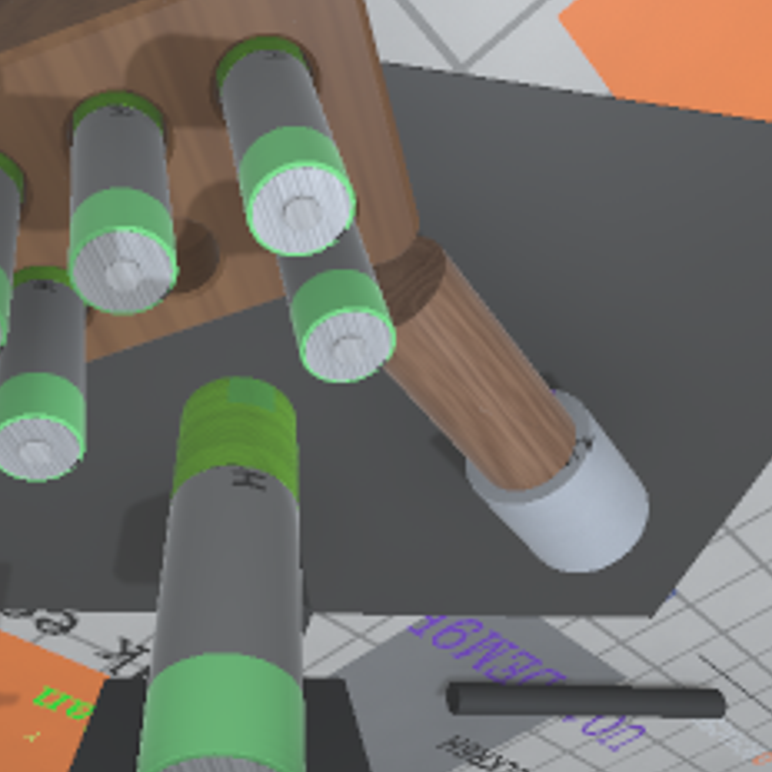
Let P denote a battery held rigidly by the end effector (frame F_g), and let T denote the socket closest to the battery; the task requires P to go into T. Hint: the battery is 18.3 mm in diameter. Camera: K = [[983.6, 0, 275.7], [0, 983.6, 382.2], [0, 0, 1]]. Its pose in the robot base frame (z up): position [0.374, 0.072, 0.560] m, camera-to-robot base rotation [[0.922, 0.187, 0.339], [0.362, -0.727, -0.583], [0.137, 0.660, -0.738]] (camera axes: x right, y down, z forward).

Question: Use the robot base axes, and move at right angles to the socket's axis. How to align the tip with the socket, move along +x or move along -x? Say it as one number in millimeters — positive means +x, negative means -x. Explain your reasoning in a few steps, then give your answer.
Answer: Move right ≈ -7.9 mm, along [0.91, 0.41, 0.00]
Move to the far side ≈ 17.8 mm, along [0.41, -0.91, 0.00]
x: -7.9 × 0.91 + 17.8 × 0.41 = 0.1 mm
Answer: 0.1
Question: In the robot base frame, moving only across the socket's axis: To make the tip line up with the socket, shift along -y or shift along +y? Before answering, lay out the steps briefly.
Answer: Move right ≈ -7.9 mm, along [0.91, 0.41, 0.00]
Move to the far side ≈ 17.8 mm, along [0.41, -0.91, 0.00]
y: -7.9 × 0.41 + 17.8 × -0.91 = -19.4 mm
Answer: -y
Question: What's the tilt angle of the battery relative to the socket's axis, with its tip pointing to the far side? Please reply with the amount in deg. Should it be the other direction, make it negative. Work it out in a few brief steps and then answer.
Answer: If it were straight, the battery would be seen about 44° from end-on
It's seen about 39° from end-on
Its rear end leans 44 - 39 = 5° to the near side, so its tip points to the far side
Answer: 5
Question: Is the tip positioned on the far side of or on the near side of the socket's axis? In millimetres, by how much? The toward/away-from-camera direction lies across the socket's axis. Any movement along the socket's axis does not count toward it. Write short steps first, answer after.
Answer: Tip at (238, 421), socket at (174, 260)
Gap along the axis ≈ 72.6 mm
Pushed straight in, it lands at (201, 187)
Its miss has a component of 69.4 px to the near side
Scale that way ≈ 3.89 px/mm
Offset = 69.4 / 3.89 = 17.8 mm
Answer: 17.8 mm to the near side
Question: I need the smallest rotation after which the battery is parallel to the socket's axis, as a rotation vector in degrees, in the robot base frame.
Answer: [2, 9, 0]
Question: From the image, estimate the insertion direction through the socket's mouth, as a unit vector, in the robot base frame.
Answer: [0.00, 0.00, -1.00]
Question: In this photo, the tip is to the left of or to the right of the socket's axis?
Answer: right
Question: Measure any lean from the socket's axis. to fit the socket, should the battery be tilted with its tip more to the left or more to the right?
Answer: left
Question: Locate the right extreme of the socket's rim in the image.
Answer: (219, 255)
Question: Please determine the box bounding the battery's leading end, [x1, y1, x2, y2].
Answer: [182, 375, 296, 464]
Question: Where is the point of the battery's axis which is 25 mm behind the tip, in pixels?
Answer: (233, 533)
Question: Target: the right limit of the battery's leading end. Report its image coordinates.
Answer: (296, 418)
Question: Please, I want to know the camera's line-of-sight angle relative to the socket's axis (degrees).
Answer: 35
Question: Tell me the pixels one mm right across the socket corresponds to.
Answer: 4.5
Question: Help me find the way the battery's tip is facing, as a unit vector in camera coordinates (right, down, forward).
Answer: [0.00, -0.59, 0.81]
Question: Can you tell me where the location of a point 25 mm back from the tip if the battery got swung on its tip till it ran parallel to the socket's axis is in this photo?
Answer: (258, 544)
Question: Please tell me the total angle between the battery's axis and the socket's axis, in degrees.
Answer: 10
